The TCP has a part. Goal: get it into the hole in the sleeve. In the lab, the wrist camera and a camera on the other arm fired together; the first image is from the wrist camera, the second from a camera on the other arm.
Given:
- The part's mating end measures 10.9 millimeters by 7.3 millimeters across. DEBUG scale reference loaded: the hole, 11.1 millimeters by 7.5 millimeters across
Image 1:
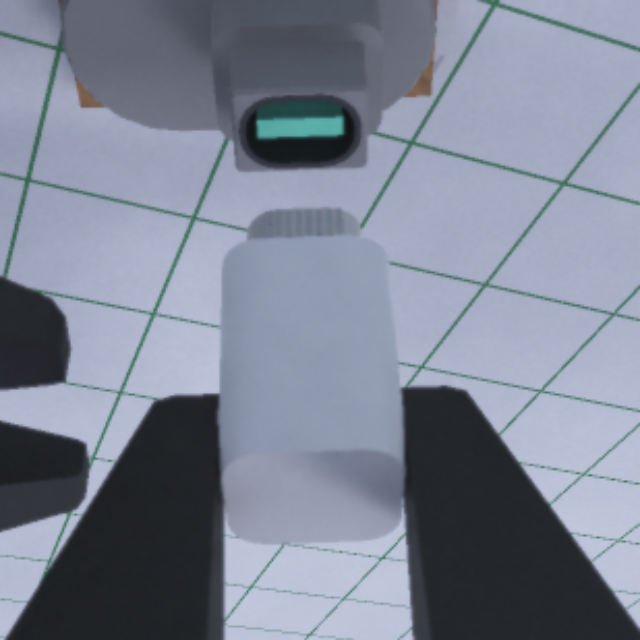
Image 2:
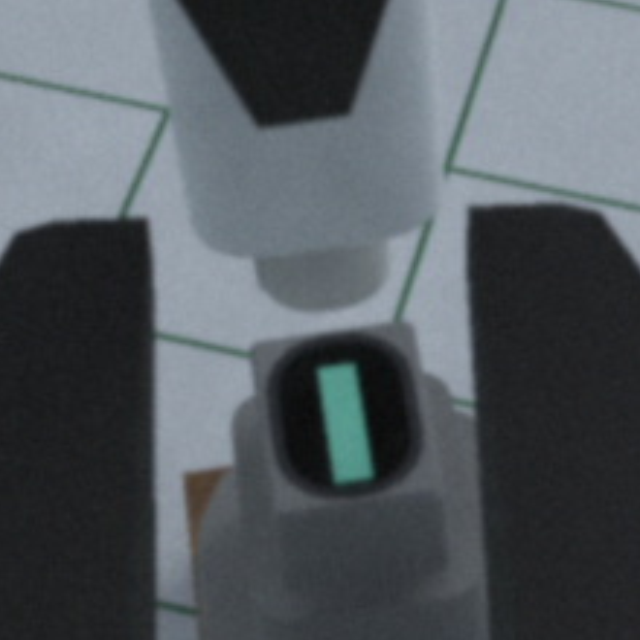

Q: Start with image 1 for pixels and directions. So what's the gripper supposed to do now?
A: It's lined up and straight, so guide it straight in.
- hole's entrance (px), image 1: (300, 132)
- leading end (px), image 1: (304, 236)
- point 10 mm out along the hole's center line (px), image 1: (302, 198)
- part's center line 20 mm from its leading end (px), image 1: (310, 398)
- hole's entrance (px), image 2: (343, 413)
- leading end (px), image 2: (320, 239)
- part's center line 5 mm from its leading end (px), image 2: (312, 175)
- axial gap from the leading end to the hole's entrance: 15.4 mm
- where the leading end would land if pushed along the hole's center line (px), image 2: (342, 413)
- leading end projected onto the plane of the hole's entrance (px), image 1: (300, 132)

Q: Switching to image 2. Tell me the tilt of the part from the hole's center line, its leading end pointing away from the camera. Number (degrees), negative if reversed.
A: 0.0
